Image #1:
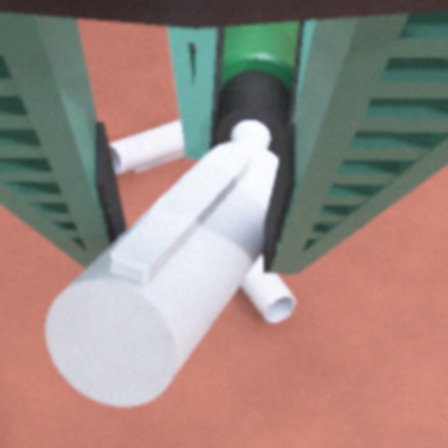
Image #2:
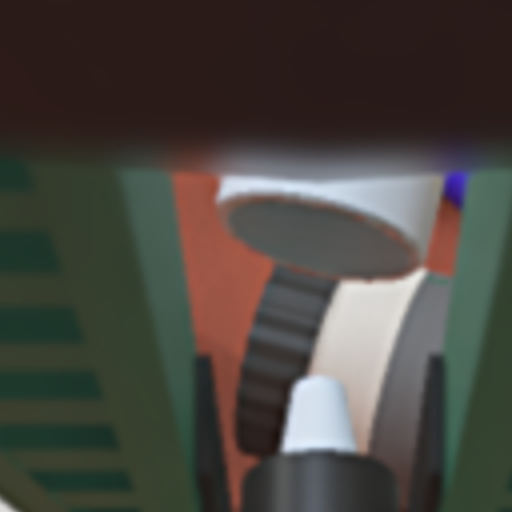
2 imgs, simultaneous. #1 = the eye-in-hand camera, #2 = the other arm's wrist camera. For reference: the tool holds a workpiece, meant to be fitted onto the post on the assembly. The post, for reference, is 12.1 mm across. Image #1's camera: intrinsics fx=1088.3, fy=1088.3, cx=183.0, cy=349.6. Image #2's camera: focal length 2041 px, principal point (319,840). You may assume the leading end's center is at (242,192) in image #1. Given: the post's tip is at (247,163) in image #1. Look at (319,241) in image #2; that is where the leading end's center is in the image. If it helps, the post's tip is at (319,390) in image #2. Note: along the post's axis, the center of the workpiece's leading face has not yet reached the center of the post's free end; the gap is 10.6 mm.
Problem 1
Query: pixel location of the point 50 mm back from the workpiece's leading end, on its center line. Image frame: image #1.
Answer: (110,344)

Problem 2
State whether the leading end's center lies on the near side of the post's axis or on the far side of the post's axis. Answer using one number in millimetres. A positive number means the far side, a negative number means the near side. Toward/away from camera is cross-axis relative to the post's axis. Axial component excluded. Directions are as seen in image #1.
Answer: -2.0

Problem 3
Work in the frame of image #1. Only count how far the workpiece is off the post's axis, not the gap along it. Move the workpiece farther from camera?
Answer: Yes

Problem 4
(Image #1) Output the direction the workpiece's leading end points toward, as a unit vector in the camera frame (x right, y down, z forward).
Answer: [0.33, -0.45, 0.83]

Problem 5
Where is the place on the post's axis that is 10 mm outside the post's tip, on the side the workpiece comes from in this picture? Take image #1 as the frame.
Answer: (242,201)

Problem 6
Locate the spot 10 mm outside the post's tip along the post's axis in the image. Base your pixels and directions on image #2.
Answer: (319,265)

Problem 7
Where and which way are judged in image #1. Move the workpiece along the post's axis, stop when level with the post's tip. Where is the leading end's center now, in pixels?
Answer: (248,152)

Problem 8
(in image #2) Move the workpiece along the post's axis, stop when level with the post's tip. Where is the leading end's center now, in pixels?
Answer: (319,375)

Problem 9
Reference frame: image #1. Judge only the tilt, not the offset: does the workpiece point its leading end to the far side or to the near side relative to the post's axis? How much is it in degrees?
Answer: Far side, 13°

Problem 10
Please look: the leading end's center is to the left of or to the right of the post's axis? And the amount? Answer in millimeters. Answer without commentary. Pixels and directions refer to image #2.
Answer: 0.0 mm
